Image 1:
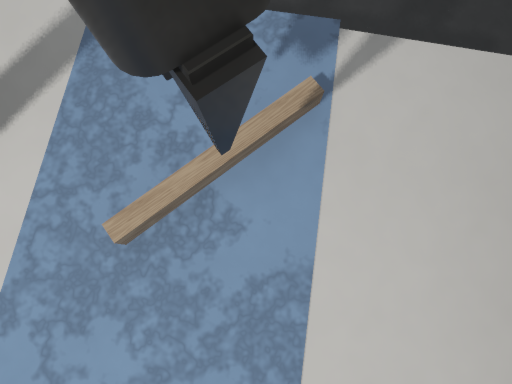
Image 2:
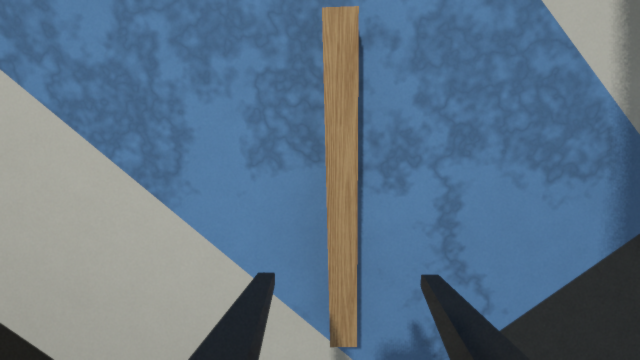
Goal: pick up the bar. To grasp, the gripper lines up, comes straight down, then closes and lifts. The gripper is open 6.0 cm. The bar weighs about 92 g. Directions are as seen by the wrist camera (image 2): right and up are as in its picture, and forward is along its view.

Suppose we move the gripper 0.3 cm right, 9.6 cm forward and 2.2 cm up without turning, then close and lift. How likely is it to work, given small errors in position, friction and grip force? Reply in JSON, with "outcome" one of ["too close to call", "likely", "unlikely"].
{"outcome": "unlikely"}

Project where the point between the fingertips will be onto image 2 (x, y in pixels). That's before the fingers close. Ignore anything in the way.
(339, 205)

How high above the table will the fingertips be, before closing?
3.0 cm
